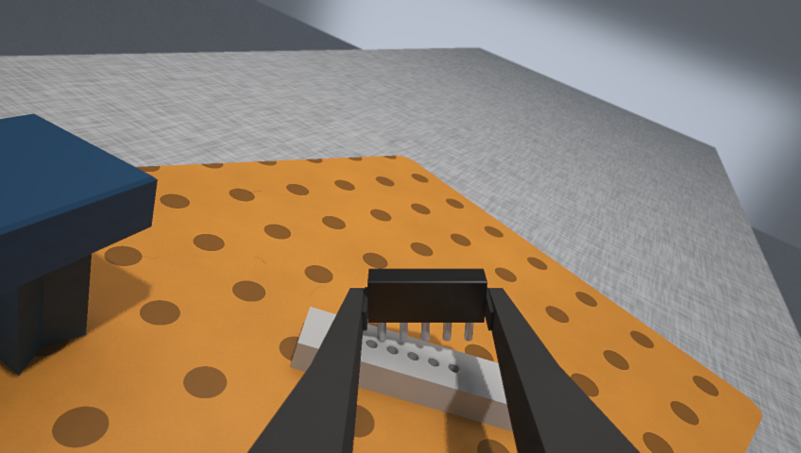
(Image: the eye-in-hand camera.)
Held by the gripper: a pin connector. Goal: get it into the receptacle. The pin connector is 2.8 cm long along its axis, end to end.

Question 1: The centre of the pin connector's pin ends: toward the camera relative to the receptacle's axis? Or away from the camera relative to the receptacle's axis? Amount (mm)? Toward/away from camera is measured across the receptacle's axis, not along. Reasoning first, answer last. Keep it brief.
Bottom at x=425, y=338, receptacle at x=413, y=355
Gap along the axis ≈ 5.7 mm
Pushed straight in, it lands at x=420, y=349
Its miss has a component of 7.8 px away from the camera
Scale that way ≈ 1.72 px/mm
Offset = 7.8 / 1.72 = 4.5 mm
Answer: away, 4.5 mm
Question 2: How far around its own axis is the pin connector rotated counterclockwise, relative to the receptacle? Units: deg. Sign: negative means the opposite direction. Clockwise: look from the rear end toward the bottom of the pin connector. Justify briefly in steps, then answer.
Across its bottom, its midline runs from x=378, y=338 to x=472, y=338
Matched to the receptacle, that would run from x=378, y=337 to x=472, y=340
So it's rolled about 3° counterclockwise
Answer: +3
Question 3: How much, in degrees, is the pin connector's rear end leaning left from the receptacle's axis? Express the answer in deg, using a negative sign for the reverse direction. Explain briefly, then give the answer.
Bottom at x=425, y=338
20 mm back along its center line: x=426, y=293
If it were straight, that would be at x=444, y=296
The difference has a component of 17.9 px left
At about 2.85 px/mm, that's 17.9 / 2.85 = 6.3 mm
Its rear end leans asin(6.3 / 20) = 18° that way, so its bottom points right
Answer: +18
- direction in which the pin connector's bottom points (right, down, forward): [0.00, 0.90, 0.43]
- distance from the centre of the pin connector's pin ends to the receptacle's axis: 4.8 mm
